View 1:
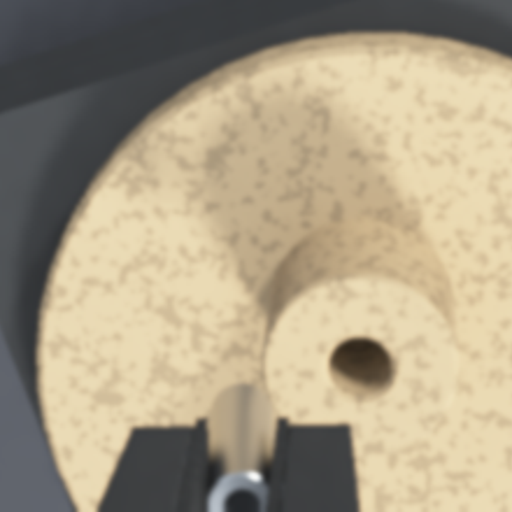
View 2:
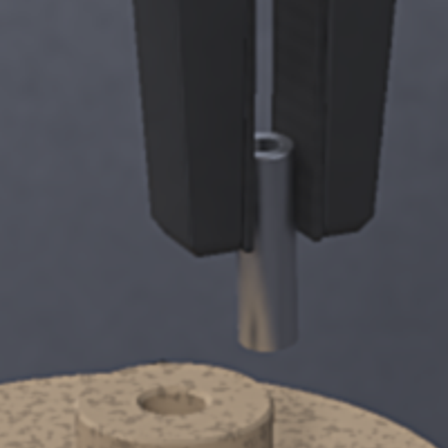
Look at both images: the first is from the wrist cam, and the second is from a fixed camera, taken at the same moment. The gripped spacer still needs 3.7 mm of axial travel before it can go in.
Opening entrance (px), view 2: x=174, y=400
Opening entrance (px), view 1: x=359, y=368
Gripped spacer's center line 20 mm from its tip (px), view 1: x=241, y=502

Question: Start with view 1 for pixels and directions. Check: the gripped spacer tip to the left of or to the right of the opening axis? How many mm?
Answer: Left, 11 mm
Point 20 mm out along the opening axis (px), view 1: x=355, y=470
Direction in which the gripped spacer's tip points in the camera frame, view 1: [-0.04, -0.12, 0.99]
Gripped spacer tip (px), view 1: x=241, y=412

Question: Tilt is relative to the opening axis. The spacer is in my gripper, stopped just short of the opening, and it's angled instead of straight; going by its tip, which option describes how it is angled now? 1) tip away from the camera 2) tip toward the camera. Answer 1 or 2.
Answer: 1
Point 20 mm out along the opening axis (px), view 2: x=173, y=206

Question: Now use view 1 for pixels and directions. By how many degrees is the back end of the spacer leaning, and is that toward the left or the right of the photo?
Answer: 4°, toward the right.

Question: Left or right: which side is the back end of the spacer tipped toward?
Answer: Right

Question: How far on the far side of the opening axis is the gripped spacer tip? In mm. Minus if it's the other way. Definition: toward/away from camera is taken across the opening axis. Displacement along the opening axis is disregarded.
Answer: 4
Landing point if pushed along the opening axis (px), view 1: x=244, y=395
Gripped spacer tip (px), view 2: x=268, y=337
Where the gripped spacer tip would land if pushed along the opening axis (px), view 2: x=268, y=371
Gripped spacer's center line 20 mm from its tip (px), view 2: x=263, y=154
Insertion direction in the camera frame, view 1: [0.03, -0.21, 0.98]

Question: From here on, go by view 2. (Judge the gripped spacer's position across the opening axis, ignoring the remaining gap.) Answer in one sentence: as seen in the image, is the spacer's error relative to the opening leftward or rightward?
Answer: Its error is rightward.

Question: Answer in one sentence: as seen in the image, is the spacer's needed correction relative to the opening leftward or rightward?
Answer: Its needed correction is leftward.

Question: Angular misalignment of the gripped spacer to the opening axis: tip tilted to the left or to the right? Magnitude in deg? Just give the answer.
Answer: Right, 2°

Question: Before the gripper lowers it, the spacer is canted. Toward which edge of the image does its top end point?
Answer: Left
